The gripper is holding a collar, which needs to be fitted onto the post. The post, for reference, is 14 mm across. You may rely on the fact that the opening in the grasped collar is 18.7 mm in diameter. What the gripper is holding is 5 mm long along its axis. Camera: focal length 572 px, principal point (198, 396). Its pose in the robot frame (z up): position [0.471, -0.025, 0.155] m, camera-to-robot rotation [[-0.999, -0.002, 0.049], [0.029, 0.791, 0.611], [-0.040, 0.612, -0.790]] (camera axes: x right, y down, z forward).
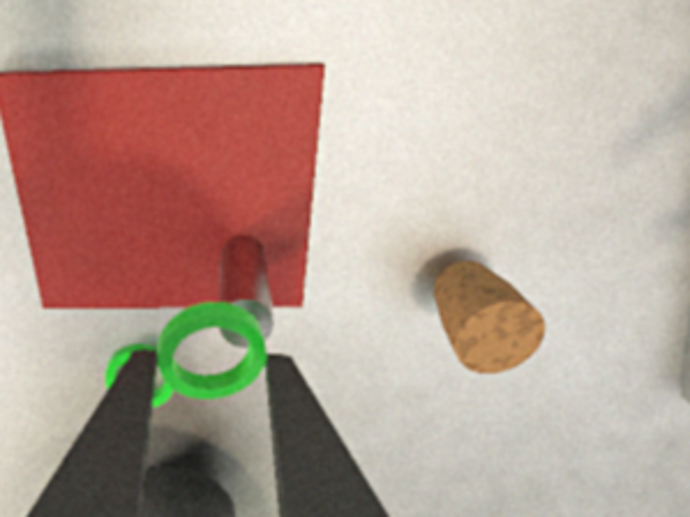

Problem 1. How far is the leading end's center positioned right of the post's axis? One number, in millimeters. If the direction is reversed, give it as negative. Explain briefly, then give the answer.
Leading end at (210, 345), post at (246, 324)
Gap along the axis ≈ 9.6 mm
Pushed straight on, it lands at (211, 324)
Its miss has a component of 35.0 px left
Scale that way ≈ 3.99 px/mm
Offset = 35.0 / 3.99 = 8.8 mm
Answer: -8.8
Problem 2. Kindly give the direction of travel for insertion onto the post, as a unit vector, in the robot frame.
[0.00, 0.00, -1.00]
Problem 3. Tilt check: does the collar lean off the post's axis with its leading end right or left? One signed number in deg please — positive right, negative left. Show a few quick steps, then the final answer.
Leading end at (210, 345)
10 mm back along its center line: (215, 373)
If it were straight, that would be at (209, 369)
The difference has a component of 5.9 px right
At about 4.44 px/mm, that's 5.9 / 4.44 = 1.3 mm
Its rear end leans asin(1.3 / 10) = 7° that way, so its leading end points left
Answer: -7
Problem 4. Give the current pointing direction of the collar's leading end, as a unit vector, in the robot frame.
[0.13, -0.12, -0.98]
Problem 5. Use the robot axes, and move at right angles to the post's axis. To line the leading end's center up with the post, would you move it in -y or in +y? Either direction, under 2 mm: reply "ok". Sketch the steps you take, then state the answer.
Move right ≈ 8.8 mm, along [-1.00, -0.01, 0.00]
Move away from the camera ≈ 0.1 mm, along [-0.01, 1.00, 0.00]
y: 8.8 × -0.01 + 0.1 × 1.0 = 0.0 mm
Answer: ok
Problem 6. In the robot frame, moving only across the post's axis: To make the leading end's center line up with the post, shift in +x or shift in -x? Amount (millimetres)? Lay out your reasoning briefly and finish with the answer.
Move right ≈ 8.8 mm, along [-1.00, -0.01, 0.00]
Move away from the camera ≈ 0.1 mm, along [-0.01, 1.00, 0.00]
x: 8.8 × -1.0 + 0.1 × -0.01 = -8.8 mm
Answer: -x, 8.8 mm
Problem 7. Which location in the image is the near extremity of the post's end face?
(246, 299)
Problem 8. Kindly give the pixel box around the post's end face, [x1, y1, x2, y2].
[218, 299, 274, 347]
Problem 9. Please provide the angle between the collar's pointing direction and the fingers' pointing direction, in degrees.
7°
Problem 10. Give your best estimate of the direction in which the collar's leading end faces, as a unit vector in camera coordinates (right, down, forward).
[-0.10, -0.70, 0.71]
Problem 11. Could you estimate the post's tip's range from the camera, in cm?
14.5 cm
